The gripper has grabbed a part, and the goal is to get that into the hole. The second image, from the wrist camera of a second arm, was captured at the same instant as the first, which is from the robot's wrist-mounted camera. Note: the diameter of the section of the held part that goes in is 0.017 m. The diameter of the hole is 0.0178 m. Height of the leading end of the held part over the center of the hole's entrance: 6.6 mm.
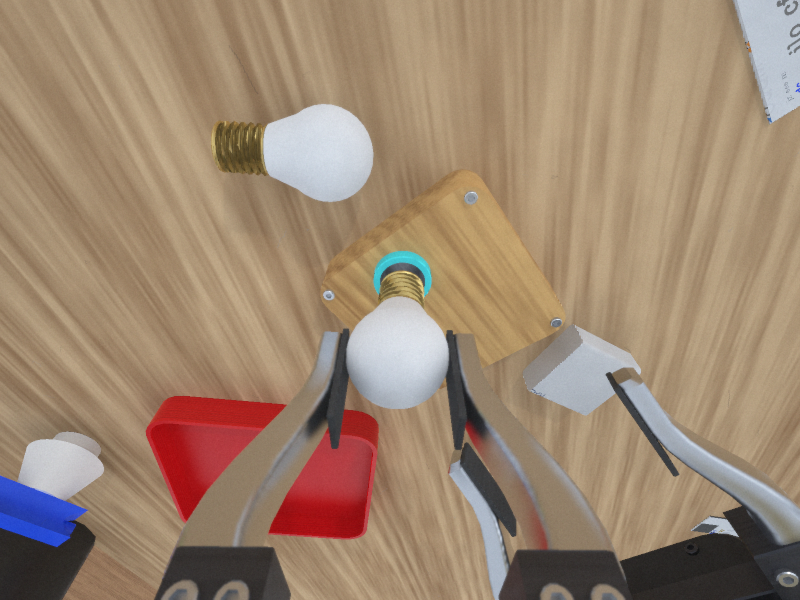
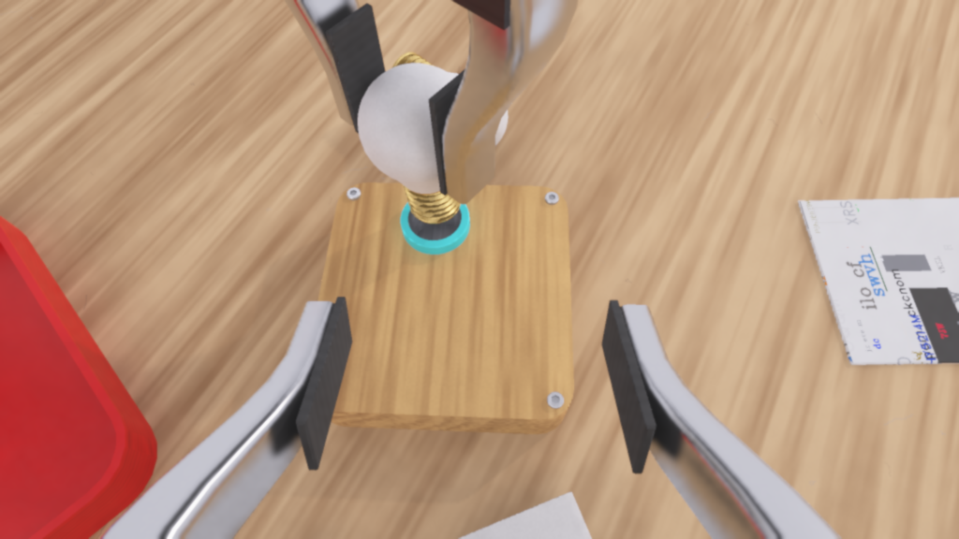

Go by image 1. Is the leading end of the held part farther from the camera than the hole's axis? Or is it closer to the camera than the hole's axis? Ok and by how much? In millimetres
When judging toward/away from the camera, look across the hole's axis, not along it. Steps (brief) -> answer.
Image 1: leading end at (402, 288), hole at (402, 282)
Image 2: leading end at (435, 202), hole at (434, 217)
Let g be the gap along the axis, d the offset away from image 1's camera, and s the offset to the right in image 1
s ≈ -0.1 mm
In image 1 it looks 2.2 mm out along the axis: 0.54 g + 0.84 d = 2.2
In image 2 it looks 4.5 mm out along the axis: 0.55 g - 0.53 d - 0.65 s = 4.5
Solving: g = 6.5 mm, d = -1.6 mm
=> 1.6 mm closer

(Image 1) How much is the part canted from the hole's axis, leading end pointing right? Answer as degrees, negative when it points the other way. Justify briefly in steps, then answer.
Leading end at (402, 288)
50 mm back along its center line: (395, 391)
If it were straight, that would be at (400, 388)
The difference has a component of 5.7 px left
At about 3.63 px/mm, that's 5.7 / 3.63 = 1.6 mm
Its rear end leans asin(1.6 / 50) = 2° that way, so its leading end points right
=> +2

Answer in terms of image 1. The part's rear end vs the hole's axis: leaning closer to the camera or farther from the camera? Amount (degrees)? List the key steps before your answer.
If it were straight, the part would be seen about 33° from end-on
It's seen about 35° from end-on
Its rear end leans 35 - 33 = 2° farther from the camera, so its leading end points closer to the camera
=> 2° farther

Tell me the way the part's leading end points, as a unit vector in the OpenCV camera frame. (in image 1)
[0.04, -0.60, 0.80]

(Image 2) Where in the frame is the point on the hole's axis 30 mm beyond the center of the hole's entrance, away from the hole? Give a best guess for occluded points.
(424, 159)

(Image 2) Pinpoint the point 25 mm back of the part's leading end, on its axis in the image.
(424, 152)

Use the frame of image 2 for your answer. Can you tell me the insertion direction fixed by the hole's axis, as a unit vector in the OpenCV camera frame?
[0.03, 0.48, 0.88]

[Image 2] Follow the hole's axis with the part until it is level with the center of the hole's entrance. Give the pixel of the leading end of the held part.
(437, 214)

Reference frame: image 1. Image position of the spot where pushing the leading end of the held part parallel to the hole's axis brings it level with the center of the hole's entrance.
(402, 279)

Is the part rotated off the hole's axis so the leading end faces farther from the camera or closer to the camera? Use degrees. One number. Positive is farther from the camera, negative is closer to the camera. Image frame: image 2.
0
